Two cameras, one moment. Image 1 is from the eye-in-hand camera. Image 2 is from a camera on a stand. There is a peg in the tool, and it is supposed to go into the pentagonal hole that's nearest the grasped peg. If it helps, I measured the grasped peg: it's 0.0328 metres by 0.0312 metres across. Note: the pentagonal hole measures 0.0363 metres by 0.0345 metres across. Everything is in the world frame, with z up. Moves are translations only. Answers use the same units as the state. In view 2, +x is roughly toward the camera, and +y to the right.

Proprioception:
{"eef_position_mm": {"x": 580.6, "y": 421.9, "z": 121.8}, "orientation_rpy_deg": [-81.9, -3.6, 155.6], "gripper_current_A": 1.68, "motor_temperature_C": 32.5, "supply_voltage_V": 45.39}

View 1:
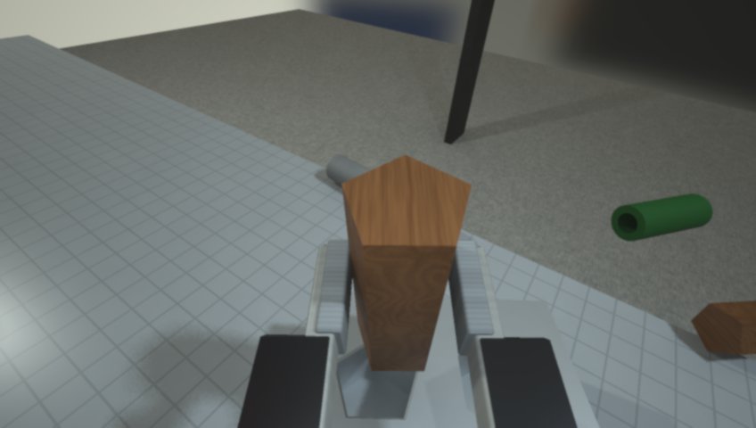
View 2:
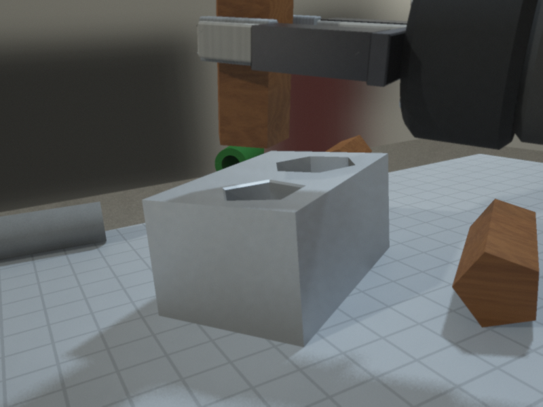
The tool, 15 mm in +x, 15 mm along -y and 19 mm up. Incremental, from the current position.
{"x": 15.0, "y": -15.0, "z": 19.0}

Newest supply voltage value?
45.39 V
